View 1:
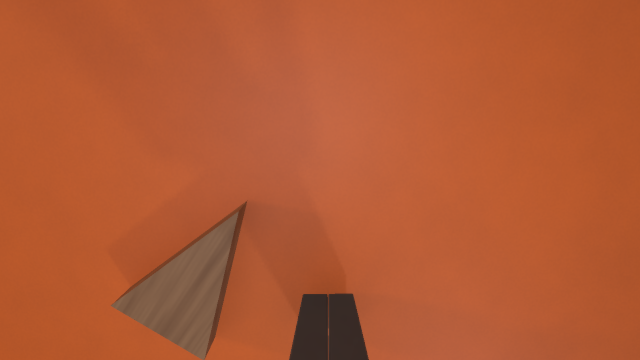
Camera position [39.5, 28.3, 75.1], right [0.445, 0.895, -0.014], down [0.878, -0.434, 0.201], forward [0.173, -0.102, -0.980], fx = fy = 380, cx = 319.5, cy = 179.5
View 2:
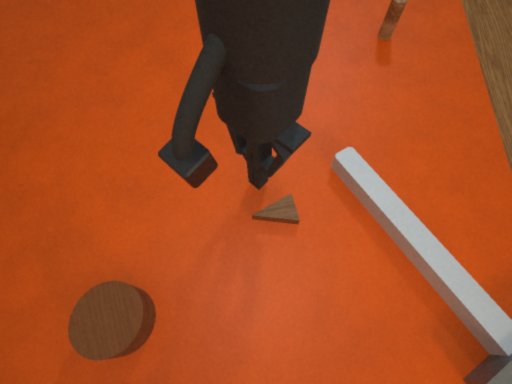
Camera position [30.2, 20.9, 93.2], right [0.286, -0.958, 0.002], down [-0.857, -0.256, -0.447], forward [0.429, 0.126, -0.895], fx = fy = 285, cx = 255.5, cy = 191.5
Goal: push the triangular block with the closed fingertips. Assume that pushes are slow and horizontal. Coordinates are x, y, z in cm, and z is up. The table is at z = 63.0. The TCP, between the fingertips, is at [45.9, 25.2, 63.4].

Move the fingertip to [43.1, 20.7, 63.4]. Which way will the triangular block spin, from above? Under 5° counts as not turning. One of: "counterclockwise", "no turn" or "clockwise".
clockwise

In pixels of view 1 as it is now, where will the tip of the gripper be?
[169, 302]

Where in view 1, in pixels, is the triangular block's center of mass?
[190, 285]

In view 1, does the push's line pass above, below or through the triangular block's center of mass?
Below it
